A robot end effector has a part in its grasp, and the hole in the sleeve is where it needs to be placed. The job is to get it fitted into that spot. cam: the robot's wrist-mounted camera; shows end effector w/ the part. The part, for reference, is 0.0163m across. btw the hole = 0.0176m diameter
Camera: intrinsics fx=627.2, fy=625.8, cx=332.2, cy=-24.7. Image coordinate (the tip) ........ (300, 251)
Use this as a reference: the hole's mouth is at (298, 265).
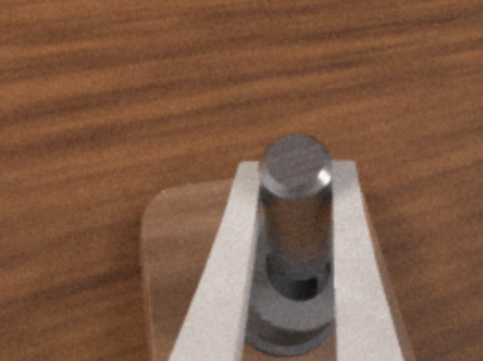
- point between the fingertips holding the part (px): (297, 171)
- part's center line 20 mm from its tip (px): (298, 214)
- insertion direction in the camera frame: [-0.28, 0.67, 0.69]
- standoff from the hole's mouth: 3.3 mm
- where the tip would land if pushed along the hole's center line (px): (297, 256)
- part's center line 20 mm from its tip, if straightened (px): (319, 221)

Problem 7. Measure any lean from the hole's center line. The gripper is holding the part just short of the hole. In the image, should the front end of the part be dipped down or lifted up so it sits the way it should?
up

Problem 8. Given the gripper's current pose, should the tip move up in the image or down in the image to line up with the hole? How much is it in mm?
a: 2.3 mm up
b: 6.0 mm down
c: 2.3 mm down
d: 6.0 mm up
c
